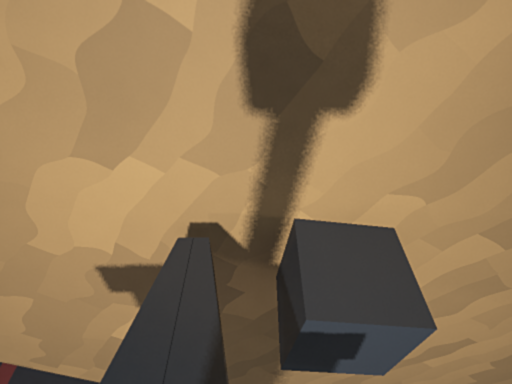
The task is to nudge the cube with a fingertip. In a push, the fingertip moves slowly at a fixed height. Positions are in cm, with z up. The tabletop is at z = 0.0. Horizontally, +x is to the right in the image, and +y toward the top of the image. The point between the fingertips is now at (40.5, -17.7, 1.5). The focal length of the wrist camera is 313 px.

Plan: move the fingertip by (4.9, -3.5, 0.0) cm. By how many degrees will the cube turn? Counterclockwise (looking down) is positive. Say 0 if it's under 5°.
18

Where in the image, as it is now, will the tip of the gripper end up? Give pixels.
(302, 293)

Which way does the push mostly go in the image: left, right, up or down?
right

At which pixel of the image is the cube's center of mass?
(338, 297)

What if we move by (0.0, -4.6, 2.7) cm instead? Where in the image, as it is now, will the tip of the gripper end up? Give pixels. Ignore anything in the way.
(200, 358)

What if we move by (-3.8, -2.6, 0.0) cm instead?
(125, 282)

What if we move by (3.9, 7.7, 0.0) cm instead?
(308, 69)

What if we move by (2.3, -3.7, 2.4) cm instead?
(250, 343)
